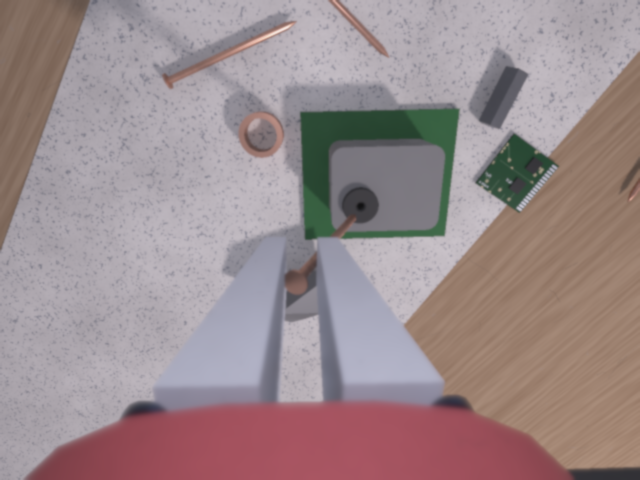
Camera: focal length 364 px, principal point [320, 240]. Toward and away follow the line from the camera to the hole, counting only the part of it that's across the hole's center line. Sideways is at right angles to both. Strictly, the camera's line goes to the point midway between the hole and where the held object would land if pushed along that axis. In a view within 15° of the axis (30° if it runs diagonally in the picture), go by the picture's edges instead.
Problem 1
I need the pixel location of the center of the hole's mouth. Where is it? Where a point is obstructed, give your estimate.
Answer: [360, 206]
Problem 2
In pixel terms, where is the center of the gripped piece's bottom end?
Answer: [355, 214]
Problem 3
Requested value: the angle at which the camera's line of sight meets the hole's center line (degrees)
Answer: 18
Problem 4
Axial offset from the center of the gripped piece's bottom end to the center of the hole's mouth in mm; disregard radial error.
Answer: 10.1 mm
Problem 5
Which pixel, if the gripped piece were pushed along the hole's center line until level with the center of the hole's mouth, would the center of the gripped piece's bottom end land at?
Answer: [353, 208]
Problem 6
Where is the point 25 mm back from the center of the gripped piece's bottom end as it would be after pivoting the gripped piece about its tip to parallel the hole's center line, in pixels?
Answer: [361, 233]
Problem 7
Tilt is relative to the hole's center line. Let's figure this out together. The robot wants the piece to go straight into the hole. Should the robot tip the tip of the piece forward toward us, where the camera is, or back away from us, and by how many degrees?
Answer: Forward toward us, 9 degrees.
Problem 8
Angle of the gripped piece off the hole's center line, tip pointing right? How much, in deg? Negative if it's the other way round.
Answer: 19
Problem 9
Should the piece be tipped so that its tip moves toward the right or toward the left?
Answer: Its tip should move toward the left.
